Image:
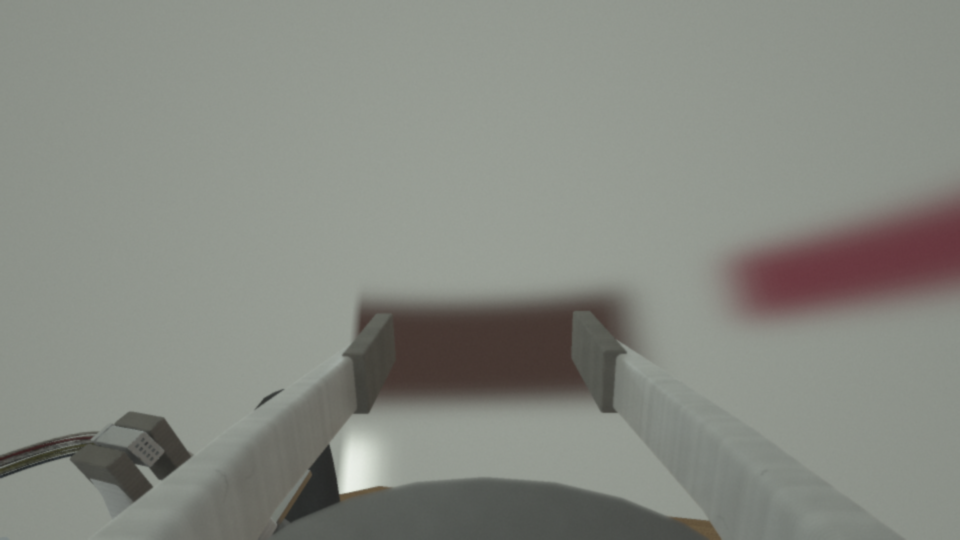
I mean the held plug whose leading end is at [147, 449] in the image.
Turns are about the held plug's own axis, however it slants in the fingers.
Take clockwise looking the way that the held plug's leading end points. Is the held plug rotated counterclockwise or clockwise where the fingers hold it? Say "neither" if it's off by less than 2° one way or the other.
clockwise

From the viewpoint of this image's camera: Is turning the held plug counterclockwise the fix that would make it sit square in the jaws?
no

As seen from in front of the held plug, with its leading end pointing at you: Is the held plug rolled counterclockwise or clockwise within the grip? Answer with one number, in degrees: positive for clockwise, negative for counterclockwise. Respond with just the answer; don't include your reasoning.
-6
